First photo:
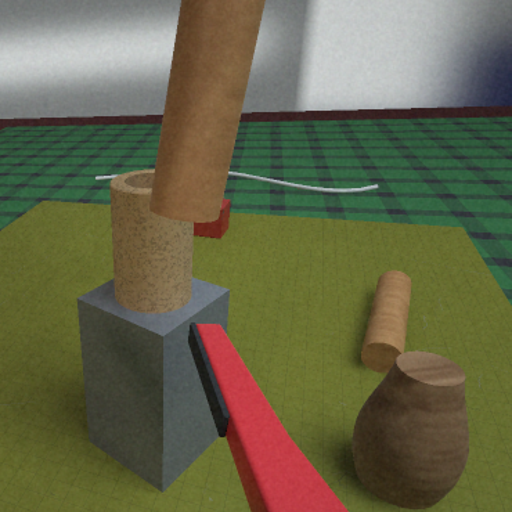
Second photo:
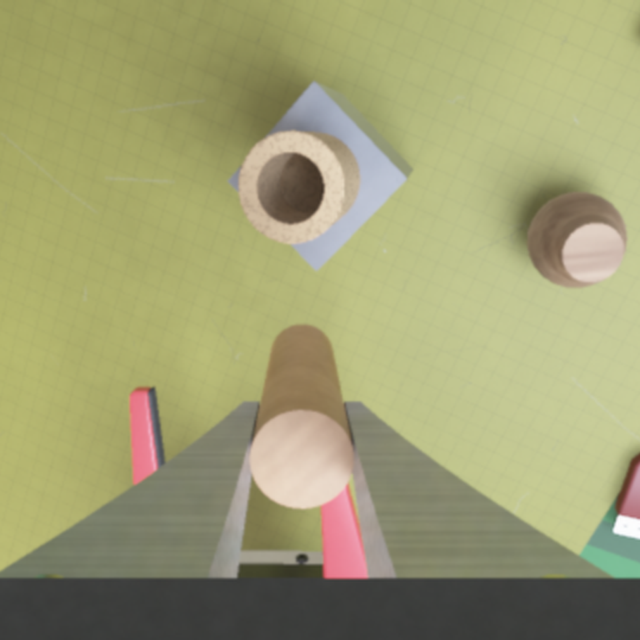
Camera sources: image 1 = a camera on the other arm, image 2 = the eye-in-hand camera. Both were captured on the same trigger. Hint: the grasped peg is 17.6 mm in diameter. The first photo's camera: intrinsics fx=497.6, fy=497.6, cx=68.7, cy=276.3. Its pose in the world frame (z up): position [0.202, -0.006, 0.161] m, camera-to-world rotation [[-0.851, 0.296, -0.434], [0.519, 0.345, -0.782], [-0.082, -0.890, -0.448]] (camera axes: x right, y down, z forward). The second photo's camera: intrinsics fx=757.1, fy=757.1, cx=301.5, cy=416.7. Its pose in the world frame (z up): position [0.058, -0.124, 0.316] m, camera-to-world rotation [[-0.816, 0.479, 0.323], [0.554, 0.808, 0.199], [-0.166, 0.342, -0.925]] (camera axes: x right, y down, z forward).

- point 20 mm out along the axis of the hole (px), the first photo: (151, 118)
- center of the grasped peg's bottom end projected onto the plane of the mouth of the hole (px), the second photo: (304, 351)
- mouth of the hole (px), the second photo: (290, 188)
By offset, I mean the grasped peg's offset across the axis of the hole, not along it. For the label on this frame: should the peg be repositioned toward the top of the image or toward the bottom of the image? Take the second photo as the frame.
Top
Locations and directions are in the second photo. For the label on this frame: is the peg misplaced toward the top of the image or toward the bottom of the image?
Bottom
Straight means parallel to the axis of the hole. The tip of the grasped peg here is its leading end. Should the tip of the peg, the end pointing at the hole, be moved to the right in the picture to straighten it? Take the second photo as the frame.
Yes
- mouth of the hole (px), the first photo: (151, 180)
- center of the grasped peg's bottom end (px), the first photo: (183, 211)
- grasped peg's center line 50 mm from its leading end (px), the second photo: (302, 403)
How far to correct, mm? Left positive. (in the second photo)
3.7 mm
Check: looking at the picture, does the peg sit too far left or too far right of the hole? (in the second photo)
Too far right
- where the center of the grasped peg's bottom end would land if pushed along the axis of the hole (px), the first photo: (183, 226)
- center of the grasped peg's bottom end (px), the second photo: (302, 355)
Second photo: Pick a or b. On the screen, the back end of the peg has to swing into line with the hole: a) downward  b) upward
a
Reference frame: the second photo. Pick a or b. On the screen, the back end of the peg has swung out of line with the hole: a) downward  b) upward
b
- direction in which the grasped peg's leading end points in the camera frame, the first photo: [-0.09, 0.91, 0.40]
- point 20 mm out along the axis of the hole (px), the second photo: (275, 193)
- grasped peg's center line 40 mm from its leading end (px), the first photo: (215, 38)
